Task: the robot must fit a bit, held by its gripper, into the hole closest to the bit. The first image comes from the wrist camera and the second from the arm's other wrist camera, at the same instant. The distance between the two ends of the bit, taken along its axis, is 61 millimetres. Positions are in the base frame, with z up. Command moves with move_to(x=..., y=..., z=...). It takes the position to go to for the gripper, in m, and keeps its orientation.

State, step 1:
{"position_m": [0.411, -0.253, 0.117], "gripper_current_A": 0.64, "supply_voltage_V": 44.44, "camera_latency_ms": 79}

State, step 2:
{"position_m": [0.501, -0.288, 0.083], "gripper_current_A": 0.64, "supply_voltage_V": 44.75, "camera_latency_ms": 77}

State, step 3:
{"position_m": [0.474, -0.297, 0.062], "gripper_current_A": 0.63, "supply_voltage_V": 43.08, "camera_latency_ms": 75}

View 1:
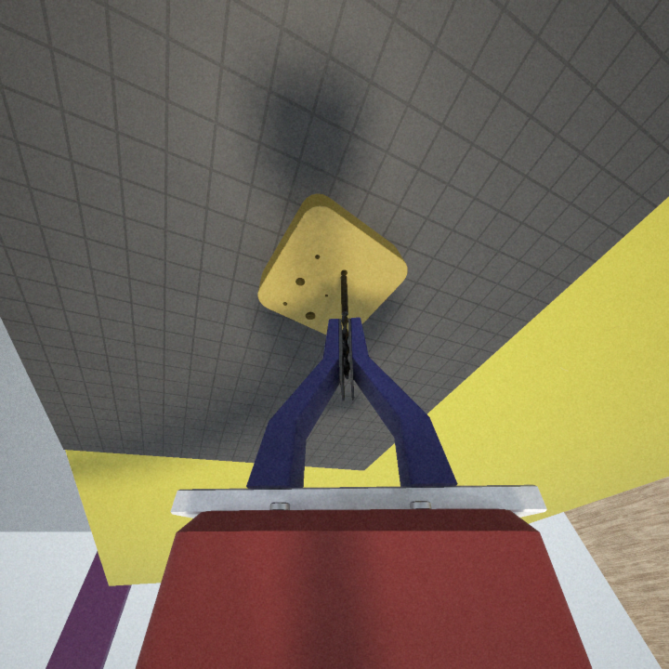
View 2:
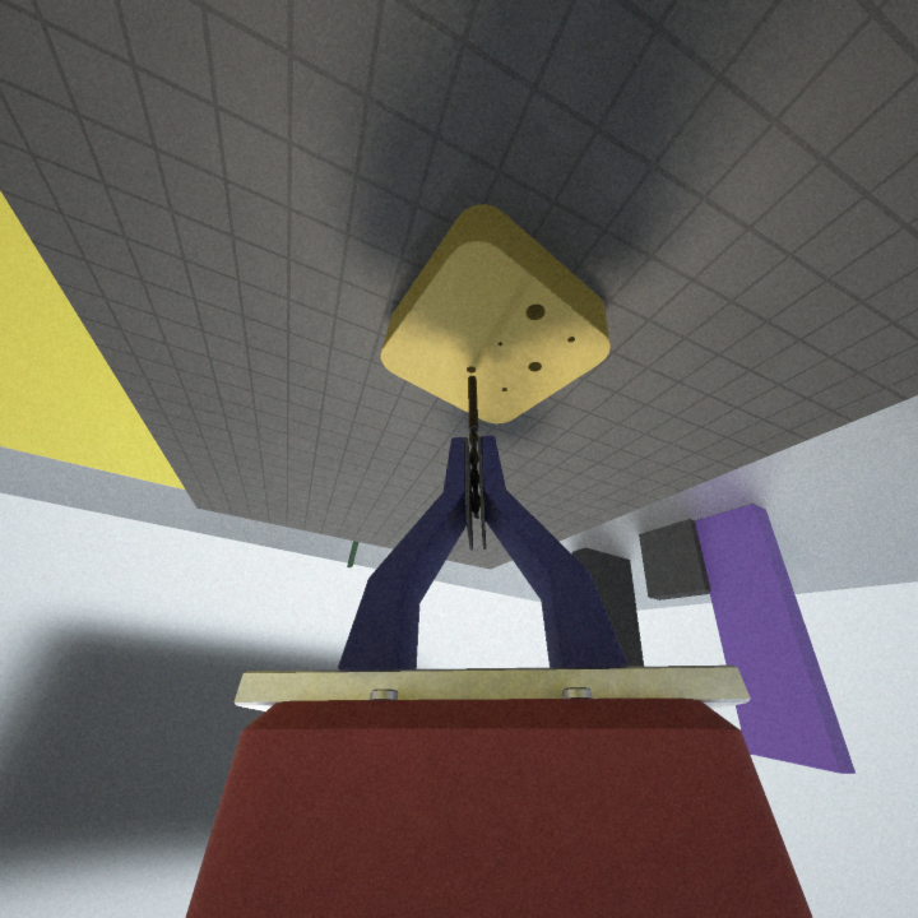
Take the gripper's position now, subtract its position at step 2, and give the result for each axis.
[-0.027, -0.009, -0.021]

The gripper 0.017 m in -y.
move_to(x=0.474, y=-0.314, z=0.062)

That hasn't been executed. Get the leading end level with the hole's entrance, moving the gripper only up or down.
move_to(x=0.474, y=-0.297, z=0.058)
